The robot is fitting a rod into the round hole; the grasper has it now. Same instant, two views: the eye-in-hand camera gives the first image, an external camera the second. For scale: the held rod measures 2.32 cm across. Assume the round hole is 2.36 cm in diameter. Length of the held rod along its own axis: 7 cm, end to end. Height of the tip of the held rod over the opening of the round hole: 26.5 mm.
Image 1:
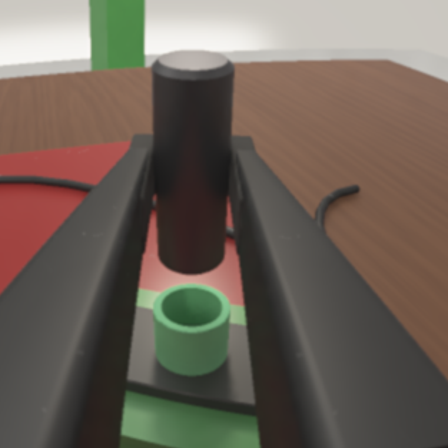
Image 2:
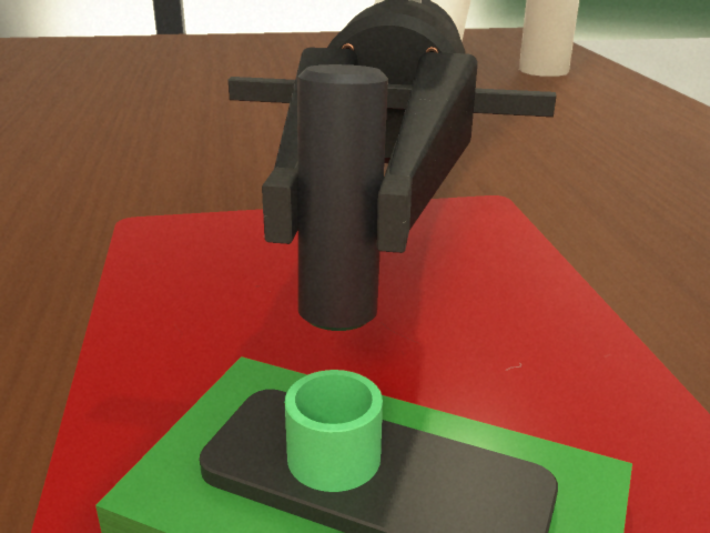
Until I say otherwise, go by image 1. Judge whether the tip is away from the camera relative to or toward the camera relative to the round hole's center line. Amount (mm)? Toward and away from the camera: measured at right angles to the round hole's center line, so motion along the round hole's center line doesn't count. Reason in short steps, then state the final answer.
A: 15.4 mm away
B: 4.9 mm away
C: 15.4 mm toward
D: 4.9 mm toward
Image 1: tip at (191, 256), round hole at (191, 306)
Image 2: tip at (337, 315), round hole at (333, 398)
Let g be the gap along the axis, d the offset away from image 1's camera, and s the offset to the right in image 1
s ≈ -0.4 mm
In image 1 it looks 17.1 mm out along the axis: 0.76 g + 0.65 d = 17.1
In image 2 it looks 23.7 mm out along the axis: 0.78 g - 0.61 d + 0.11 s = 23.7
Solving: g = 26.6 mm, d = -4.9 mm
=> D

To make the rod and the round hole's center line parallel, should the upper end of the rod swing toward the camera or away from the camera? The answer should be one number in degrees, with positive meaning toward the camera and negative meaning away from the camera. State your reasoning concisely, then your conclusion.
Tip at (191, 256)
50 mm back along its center line: (192, 124)
If it were straight, that would be at (193, 118)
The difference has a component of 5.6 px toward the camera
At about 1.09 px/mm, that's 5.6 / 1.09 = 5.1 mm
Its upper end leans asin(5.1 / 50) = 6° that way, so its tip points away from the camera
=> -6
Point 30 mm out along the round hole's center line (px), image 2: (333, 314)
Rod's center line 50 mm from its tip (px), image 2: (341, 146)
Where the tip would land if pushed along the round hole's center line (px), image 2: (337, 388)
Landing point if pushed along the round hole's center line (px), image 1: (190, 314)

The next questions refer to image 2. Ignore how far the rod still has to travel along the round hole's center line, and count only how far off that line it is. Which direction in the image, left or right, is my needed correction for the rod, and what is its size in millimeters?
Left, 1.2 mm

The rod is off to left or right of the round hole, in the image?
Right
